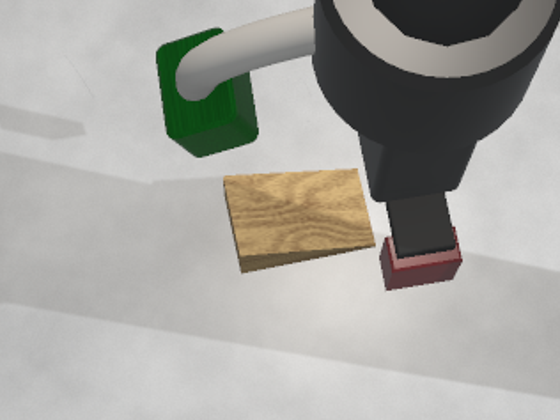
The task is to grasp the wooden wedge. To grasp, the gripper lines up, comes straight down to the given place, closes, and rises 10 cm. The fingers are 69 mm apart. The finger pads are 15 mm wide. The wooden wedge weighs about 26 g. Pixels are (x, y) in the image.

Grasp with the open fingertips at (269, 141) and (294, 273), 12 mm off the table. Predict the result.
It's held firmly, and lifts cleanly.
